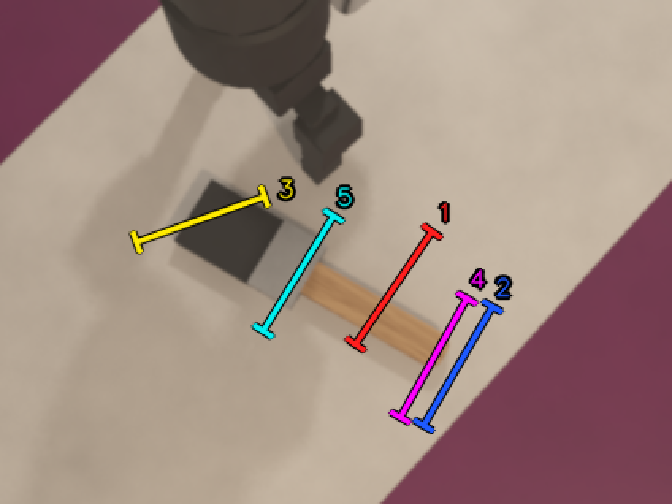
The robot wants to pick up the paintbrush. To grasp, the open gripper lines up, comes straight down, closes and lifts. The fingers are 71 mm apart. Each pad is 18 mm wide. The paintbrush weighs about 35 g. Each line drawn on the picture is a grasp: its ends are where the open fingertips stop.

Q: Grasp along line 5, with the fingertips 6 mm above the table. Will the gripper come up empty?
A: No.
